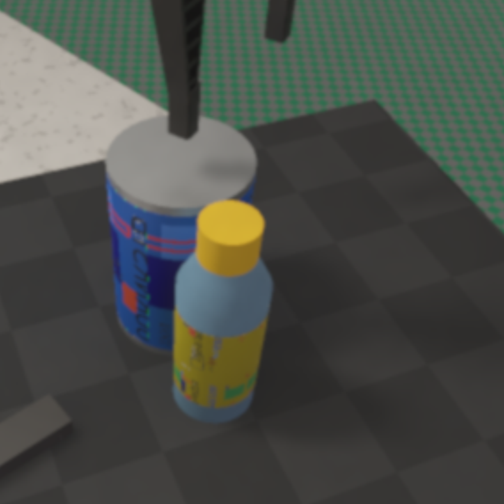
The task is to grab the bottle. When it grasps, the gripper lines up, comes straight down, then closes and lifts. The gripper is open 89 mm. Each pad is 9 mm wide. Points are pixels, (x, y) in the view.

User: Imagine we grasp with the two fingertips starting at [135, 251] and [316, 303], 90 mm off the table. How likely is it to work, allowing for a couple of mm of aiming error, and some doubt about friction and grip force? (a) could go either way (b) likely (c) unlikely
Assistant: b
